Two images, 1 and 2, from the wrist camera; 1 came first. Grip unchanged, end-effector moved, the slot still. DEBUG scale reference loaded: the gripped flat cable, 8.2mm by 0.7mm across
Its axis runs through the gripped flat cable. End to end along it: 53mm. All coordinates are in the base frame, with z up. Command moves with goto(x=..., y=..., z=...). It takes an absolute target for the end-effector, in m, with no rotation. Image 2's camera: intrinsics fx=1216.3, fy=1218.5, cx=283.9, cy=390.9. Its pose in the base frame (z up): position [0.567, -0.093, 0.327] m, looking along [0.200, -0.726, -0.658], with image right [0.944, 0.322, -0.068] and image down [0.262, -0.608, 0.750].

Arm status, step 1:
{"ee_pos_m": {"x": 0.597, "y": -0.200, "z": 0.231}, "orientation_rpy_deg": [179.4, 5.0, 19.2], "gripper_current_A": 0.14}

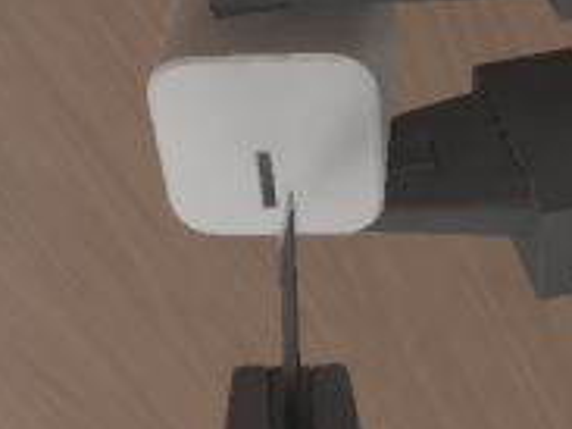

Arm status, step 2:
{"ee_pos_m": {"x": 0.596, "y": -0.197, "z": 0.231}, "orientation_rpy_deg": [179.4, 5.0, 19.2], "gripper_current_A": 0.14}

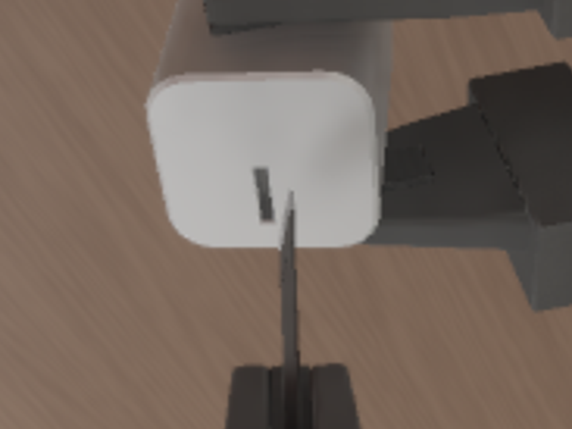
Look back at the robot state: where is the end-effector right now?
{"x": 0.596, "y": -0.197, "z": 0.231}
